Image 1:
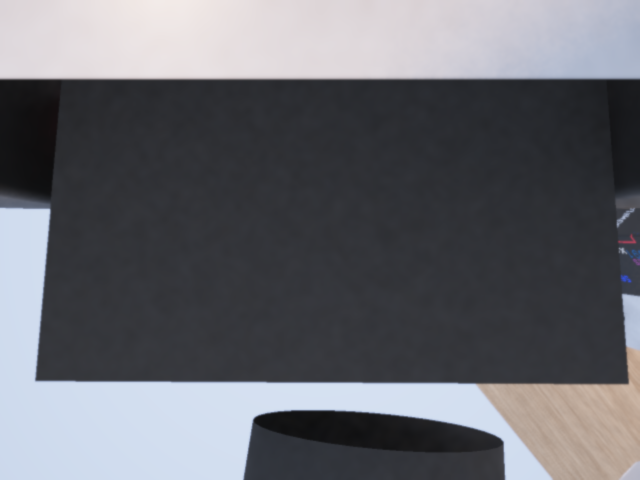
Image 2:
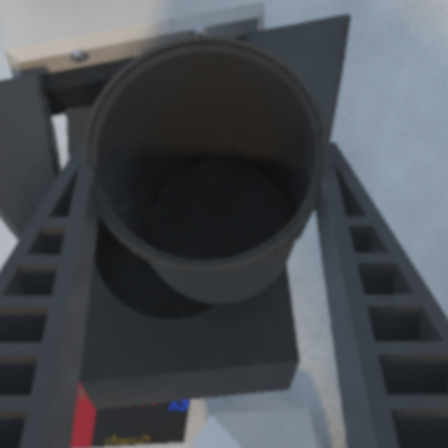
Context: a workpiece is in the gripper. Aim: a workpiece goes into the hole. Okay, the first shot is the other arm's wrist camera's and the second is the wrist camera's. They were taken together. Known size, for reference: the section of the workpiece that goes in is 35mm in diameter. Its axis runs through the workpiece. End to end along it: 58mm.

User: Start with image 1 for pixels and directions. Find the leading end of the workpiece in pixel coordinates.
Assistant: (375, 427)
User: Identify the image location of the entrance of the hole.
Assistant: (295, 370)
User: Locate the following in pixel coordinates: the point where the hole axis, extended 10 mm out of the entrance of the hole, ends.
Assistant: (294, 443)
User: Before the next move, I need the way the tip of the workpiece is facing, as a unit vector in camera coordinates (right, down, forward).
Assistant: [0.07, -0.99, 0.15]
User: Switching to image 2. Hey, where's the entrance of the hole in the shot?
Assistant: (171, 240)
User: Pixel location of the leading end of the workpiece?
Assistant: (219, 228)
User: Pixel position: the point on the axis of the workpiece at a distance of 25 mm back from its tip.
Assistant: (214, 198)
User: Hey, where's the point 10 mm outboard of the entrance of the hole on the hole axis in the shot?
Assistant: (169, 228)
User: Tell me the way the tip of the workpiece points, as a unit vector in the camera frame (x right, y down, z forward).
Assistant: [0.08, 0.39, 0.92]
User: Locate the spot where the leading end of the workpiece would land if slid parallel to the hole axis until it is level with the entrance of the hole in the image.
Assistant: (219, 238)
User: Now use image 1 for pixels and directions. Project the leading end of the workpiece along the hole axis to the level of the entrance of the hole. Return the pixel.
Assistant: (375, 370)
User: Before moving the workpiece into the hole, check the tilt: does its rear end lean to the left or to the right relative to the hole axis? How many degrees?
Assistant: Left, 3.7 degrees
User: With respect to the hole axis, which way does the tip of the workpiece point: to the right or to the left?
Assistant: Right
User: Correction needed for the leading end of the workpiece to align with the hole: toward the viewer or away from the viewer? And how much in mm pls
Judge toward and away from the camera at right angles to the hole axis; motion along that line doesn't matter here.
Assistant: Toward, 2 mm
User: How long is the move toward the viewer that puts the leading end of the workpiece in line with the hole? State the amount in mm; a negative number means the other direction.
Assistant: 2
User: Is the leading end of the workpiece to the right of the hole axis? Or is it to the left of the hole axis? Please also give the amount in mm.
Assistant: Right, 11 mm
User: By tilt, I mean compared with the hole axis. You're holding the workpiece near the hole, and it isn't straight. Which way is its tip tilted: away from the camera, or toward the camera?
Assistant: toward
